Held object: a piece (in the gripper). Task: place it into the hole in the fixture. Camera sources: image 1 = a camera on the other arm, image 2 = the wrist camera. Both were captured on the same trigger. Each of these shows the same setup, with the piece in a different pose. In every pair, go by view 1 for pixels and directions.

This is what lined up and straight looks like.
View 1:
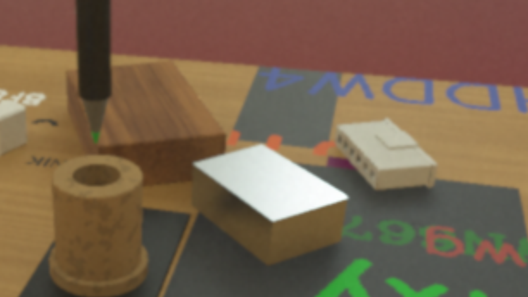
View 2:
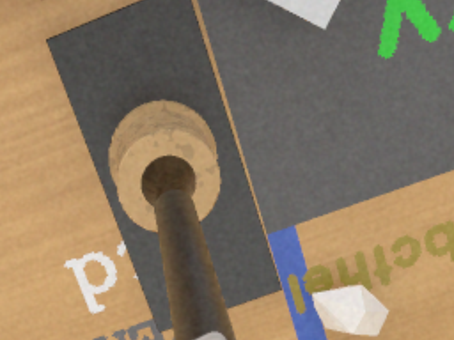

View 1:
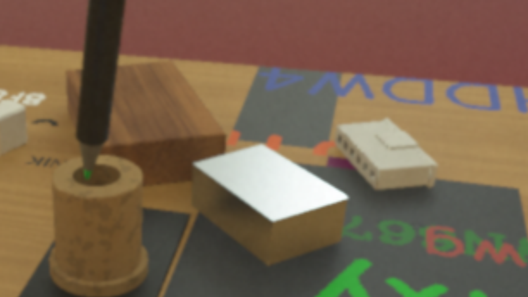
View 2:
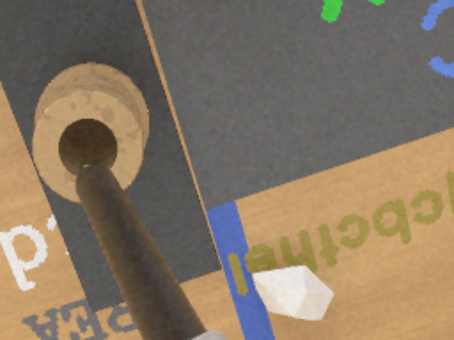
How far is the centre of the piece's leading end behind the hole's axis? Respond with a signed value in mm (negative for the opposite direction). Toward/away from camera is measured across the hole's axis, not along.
-3.0

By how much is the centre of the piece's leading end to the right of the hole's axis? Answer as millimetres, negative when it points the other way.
-2.9
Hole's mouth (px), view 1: [96, 175]
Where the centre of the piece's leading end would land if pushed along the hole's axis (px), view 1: [87, 180]
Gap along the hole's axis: 0.6 mm
